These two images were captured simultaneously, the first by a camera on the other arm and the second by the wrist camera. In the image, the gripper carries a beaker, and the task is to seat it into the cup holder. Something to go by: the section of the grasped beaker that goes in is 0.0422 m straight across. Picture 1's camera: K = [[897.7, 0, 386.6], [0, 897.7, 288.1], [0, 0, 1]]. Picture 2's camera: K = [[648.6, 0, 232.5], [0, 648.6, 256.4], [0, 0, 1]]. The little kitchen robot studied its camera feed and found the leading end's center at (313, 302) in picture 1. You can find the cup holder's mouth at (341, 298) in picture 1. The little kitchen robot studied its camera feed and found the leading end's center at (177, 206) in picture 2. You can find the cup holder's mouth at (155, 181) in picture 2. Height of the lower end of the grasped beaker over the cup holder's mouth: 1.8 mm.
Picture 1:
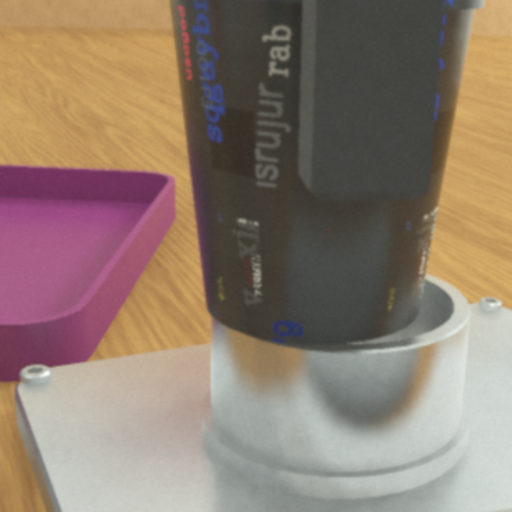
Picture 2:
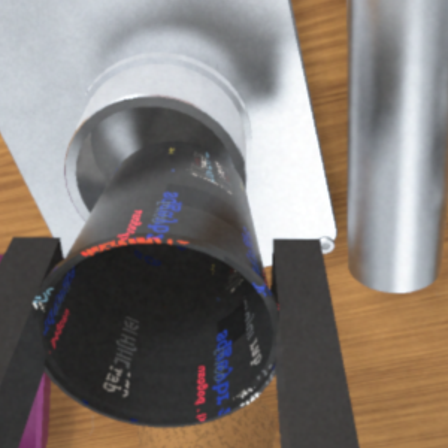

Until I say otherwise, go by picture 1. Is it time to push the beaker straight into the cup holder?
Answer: Not yet. Move the beaker 5.7 mm right and 7.5 mm away from the camera. Then guide it straight in.
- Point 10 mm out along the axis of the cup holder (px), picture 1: (344, 252)
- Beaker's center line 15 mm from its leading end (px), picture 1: (316, 229)
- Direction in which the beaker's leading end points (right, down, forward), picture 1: [-0.06, 0.94, 0.34]
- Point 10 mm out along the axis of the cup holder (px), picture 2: (152, 199)
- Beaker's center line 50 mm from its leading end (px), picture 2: (162, 314)
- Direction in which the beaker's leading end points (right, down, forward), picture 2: [0.00, -0.58, 0.82]
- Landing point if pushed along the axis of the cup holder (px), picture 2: (178, 202)
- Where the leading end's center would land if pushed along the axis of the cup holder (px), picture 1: (313, 310)
